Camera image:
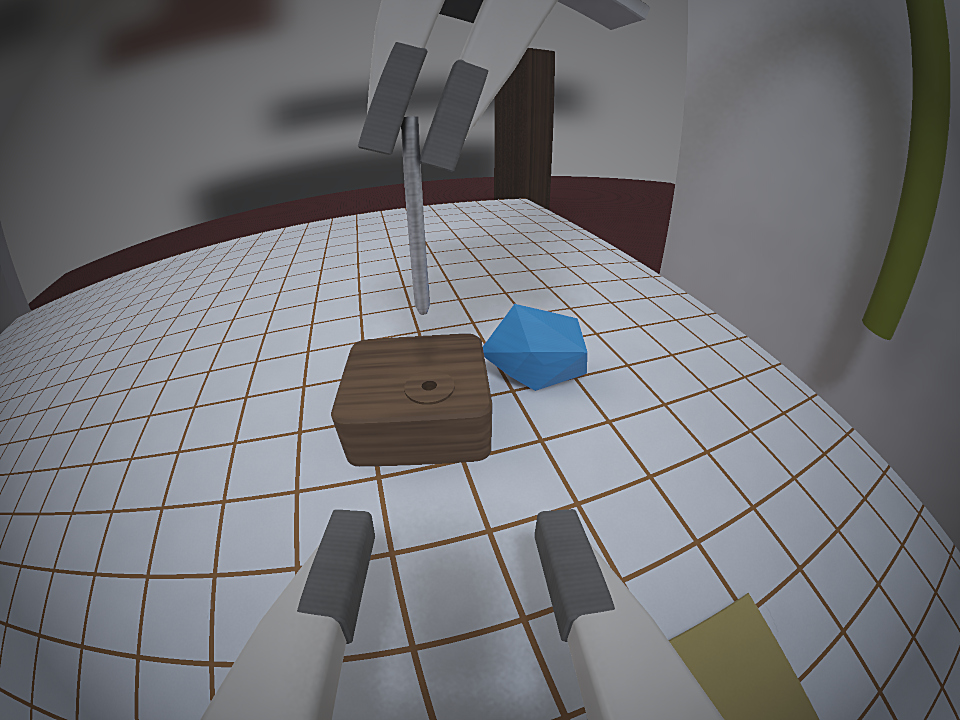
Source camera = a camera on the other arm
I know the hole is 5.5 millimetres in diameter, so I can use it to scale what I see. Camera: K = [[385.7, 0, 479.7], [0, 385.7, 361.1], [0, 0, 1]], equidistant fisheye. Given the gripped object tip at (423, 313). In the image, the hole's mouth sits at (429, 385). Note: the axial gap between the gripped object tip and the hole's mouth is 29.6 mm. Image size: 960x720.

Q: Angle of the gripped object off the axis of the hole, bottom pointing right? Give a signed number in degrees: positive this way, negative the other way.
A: 0
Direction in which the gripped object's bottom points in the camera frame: [0.02, 0.86, 0.51]
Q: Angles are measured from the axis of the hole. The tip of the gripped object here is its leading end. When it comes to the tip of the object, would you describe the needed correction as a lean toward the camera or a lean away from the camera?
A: Away
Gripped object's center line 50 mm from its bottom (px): (411, 150)
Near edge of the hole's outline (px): (429, 390)
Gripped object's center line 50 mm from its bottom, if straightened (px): (411, 150)
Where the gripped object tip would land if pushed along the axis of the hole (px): (430, 386)
